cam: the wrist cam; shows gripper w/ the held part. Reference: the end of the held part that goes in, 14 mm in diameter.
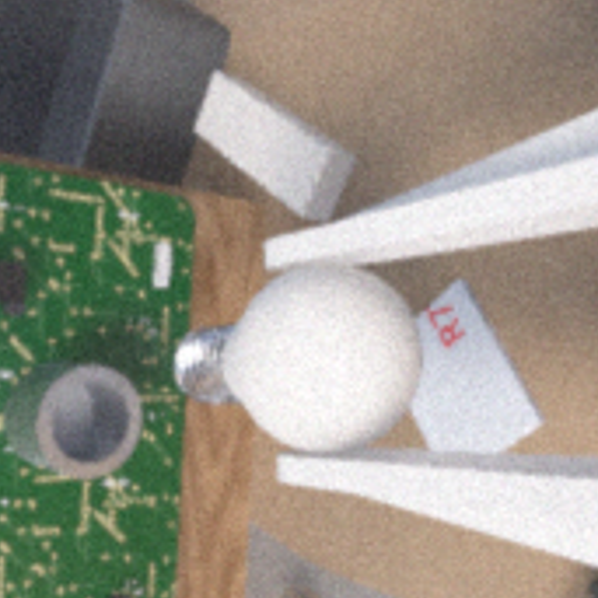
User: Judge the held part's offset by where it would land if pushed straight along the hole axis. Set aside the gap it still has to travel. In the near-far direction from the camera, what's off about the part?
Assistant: It's too far from the camera.

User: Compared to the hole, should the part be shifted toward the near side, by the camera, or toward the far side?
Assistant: Toward the near side, 11 mm.

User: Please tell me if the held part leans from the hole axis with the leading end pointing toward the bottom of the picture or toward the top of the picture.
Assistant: down

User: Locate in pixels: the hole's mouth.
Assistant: (91,422)

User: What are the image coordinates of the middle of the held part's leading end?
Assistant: (205,365)

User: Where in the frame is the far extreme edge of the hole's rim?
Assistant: (128,427)

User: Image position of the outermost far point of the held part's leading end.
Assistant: (234,371)

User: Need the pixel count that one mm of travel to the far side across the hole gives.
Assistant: 4.9

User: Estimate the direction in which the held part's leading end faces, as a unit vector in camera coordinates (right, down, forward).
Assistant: [-0.71, 0.05, 0.71]

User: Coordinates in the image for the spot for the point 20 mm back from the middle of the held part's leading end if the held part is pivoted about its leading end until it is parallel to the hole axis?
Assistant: (276,372)

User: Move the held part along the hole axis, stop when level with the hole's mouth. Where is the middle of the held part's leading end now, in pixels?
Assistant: (154,360)
